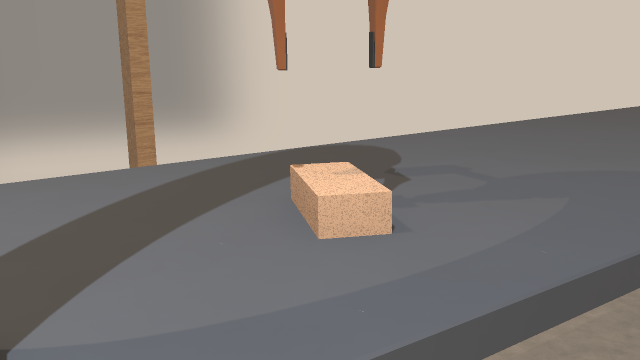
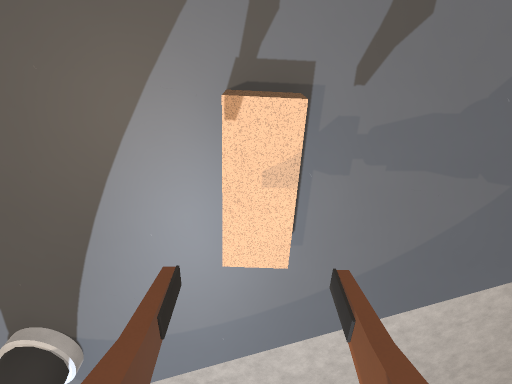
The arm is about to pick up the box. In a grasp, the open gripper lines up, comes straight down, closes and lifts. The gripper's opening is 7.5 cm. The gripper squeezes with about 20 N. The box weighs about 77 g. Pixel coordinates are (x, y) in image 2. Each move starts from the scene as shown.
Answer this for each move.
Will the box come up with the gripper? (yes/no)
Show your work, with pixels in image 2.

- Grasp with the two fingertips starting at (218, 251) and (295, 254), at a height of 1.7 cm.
Way in: clear.
The fingers overlap it by 1.7 cm from their tips.
Width at the pads: 5.9 cm
Once gripped, the pads press on it head-on.
Weight: about 77 g
Center of mass: (259, 185), 7.2 cm horizontally from the middle of where it's gripped
The pads can hold that.
Answer: yes

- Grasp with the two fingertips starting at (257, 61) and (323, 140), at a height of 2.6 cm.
Way in: clear.
The fingers overlap it by 0.9 cm from their tips.
They meet a corner or a slope.
That's too steep for friction to hold.
Answer: no

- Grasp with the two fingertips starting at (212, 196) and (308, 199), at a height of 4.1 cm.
Way in: clear.
Between the pads: nothing. They close 0.6 cm short of it.
Answer: no
